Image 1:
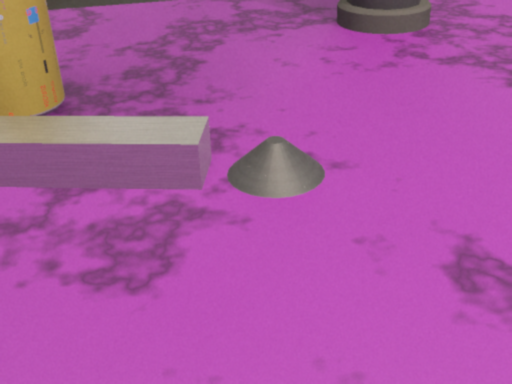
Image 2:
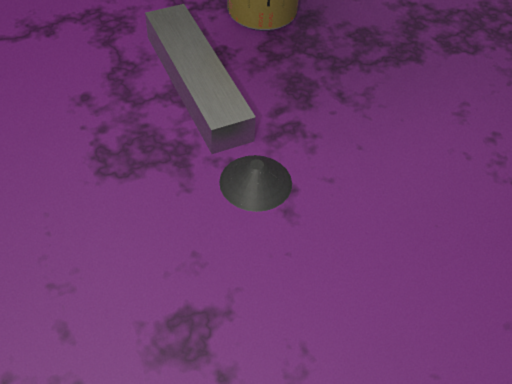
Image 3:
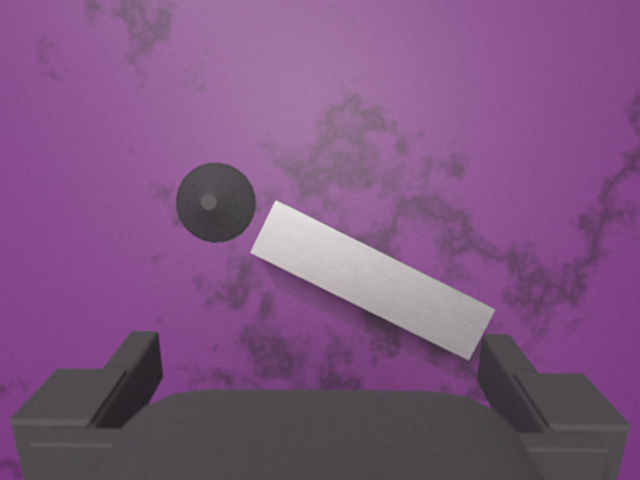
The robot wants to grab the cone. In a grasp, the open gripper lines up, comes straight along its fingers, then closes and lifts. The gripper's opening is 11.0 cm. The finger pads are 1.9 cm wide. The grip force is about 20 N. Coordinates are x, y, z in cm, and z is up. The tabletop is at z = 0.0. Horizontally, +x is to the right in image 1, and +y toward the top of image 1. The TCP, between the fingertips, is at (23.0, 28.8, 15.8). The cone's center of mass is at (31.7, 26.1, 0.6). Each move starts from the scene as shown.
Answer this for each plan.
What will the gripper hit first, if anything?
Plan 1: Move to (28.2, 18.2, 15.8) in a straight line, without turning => Nothing
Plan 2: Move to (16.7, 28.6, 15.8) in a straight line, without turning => Nothing
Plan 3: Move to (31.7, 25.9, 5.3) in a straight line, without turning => Nothing
